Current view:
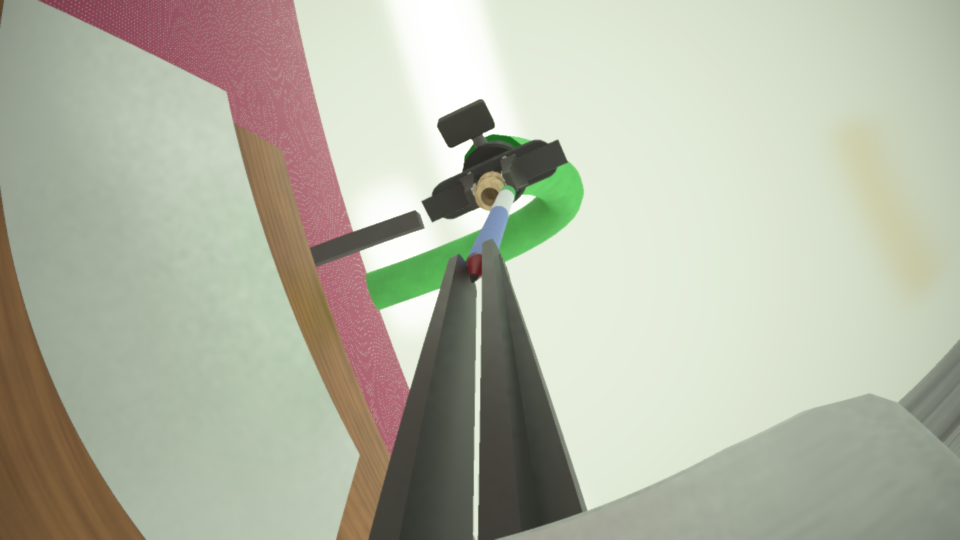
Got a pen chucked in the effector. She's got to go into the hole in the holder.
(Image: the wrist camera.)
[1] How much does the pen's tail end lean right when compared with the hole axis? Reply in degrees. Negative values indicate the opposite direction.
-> -5
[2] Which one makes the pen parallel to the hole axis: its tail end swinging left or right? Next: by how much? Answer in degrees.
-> Right, 5 degrees
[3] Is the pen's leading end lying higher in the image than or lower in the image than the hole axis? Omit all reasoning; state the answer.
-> Higher
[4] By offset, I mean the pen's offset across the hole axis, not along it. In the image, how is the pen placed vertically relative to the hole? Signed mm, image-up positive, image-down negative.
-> +8.2 mm
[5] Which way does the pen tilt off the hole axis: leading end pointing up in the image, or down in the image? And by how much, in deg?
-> Up, 3 degrees
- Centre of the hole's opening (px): [490, 196]
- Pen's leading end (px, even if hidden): [507, 192]
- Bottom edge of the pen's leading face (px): [507, 198]
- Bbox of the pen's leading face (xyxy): [501, 186, 513, 198]
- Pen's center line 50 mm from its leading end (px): [499, 213]
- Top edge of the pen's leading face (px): [507, 186]
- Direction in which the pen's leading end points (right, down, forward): [0.15, -0.39, 0.91]
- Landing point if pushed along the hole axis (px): [507, 185]
